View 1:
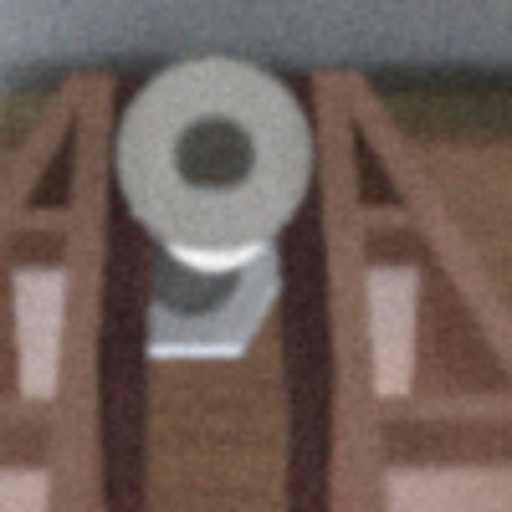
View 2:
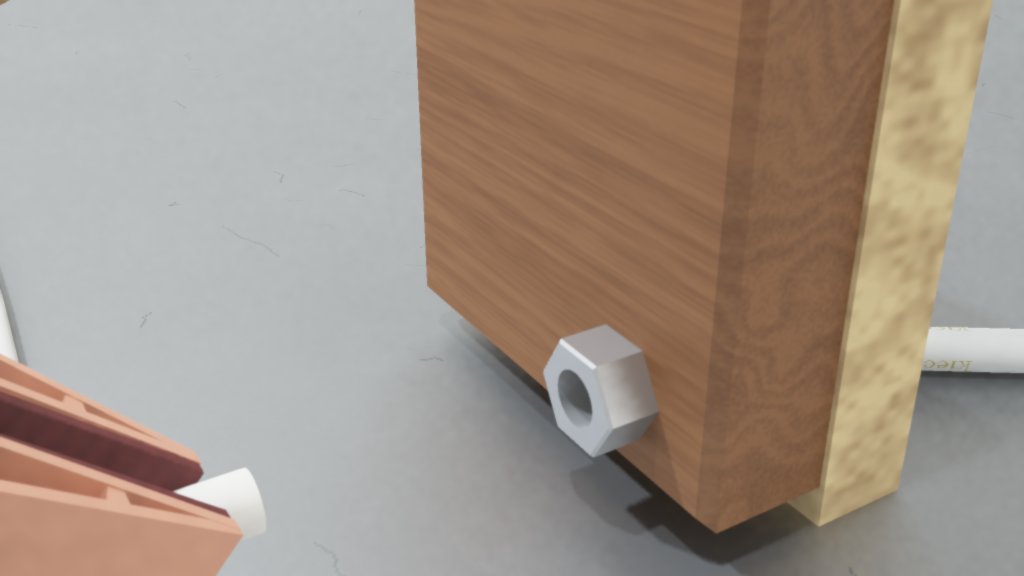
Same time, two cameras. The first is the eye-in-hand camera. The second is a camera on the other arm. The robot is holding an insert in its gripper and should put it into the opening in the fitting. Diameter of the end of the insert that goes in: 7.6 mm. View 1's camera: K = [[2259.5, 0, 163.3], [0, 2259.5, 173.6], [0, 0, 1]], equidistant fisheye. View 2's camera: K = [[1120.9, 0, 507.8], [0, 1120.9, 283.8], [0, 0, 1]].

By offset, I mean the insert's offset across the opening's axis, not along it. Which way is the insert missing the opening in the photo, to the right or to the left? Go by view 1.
It's missing it to the right.
